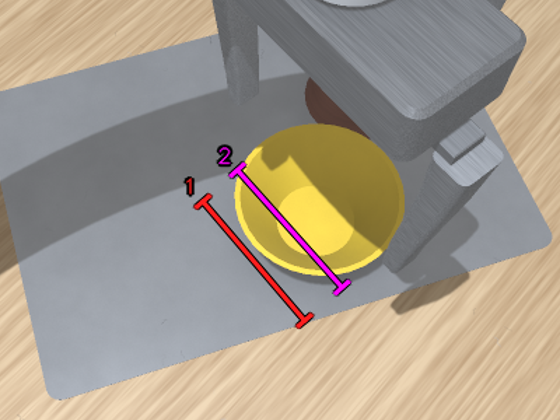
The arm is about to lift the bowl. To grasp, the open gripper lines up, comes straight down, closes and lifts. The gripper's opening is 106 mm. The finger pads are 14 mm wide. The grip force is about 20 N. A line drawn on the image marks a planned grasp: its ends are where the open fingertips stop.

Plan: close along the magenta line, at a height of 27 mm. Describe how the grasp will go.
It's held firmly, and lifts cleanly.
